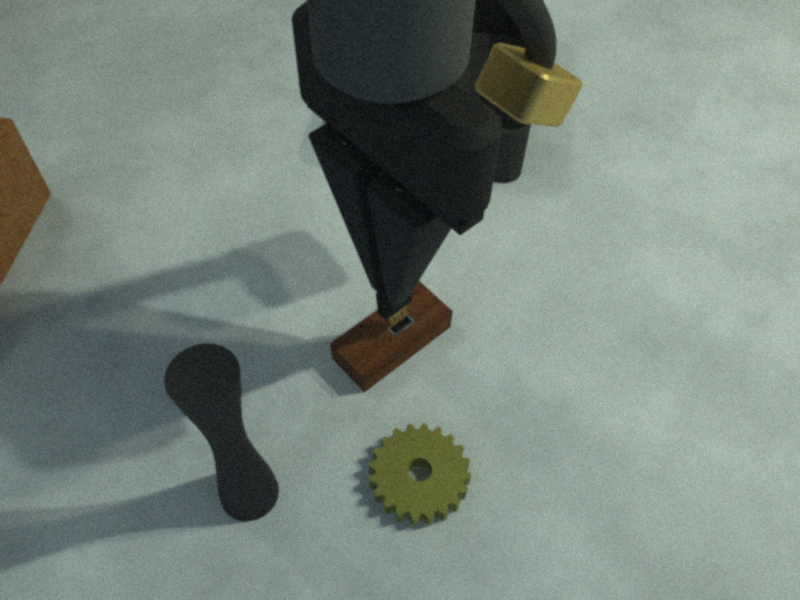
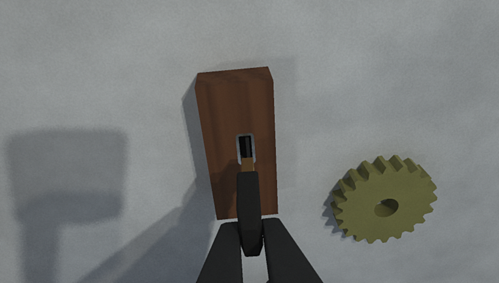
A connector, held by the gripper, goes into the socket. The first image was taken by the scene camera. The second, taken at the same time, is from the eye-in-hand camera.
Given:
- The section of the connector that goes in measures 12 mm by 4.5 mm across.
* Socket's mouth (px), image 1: [401, 324]
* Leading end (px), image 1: [396, 319]
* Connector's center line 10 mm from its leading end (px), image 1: [395, 309]
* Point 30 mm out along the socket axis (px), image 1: [401, 293]
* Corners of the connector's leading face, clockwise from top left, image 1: [385, 323], [401, 310], [407, 315], [390, 328]
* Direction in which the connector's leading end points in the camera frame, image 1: [0.05, 0.58, 0.82]
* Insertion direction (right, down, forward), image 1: [-0.02, 0.57, 0.82]
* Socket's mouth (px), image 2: [245, 149]
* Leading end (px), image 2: [248, 169]
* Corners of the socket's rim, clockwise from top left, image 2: [238, 136], [250, 135], [253, 161], [241, 162]
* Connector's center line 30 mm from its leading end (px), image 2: [250, 230]
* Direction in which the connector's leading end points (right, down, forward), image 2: [-0.03, -0.55, 0.83]
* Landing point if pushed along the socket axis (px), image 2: [246, 156]
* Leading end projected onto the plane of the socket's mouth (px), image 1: [396, 328]
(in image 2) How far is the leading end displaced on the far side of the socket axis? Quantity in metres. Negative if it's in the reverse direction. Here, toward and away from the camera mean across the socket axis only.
0.0037
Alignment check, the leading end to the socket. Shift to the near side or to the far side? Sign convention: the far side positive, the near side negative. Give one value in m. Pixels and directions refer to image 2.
-0.0037
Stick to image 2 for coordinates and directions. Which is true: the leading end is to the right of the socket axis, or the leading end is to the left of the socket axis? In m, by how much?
Right, 0.0001 m
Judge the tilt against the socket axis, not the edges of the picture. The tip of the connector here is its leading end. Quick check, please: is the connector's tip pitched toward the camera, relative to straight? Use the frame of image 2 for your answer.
Yes
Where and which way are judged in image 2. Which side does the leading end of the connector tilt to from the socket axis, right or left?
Right
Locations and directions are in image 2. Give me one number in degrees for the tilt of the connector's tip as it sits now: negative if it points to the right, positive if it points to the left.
-3°
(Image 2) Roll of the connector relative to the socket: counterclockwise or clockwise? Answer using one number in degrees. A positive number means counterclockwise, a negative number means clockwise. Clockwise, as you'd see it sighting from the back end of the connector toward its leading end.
0
